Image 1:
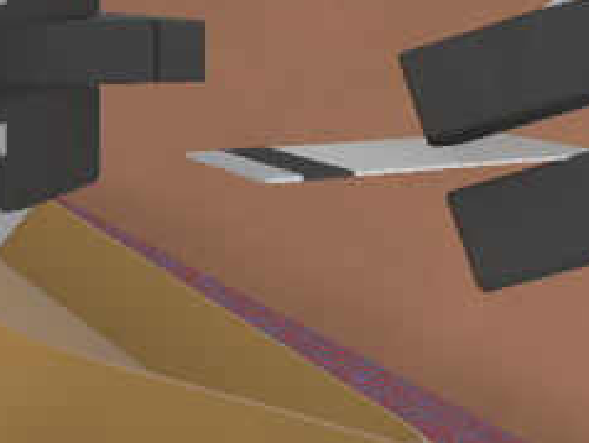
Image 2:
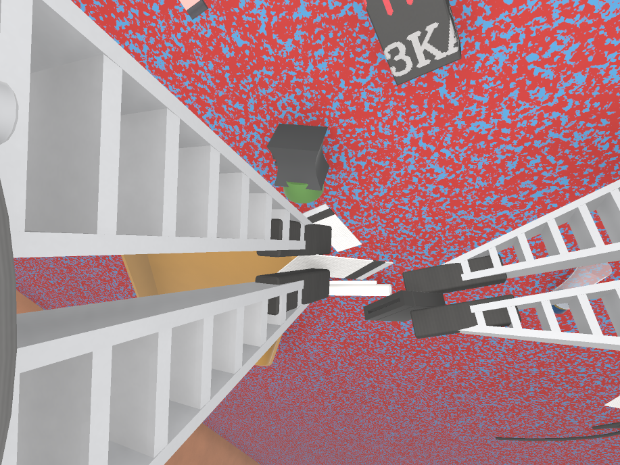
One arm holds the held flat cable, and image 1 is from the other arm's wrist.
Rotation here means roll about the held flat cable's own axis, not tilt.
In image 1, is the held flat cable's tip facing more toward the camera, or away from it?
toward

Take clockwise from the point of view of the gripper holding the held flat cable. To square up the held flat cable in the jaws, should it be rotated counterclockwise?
no
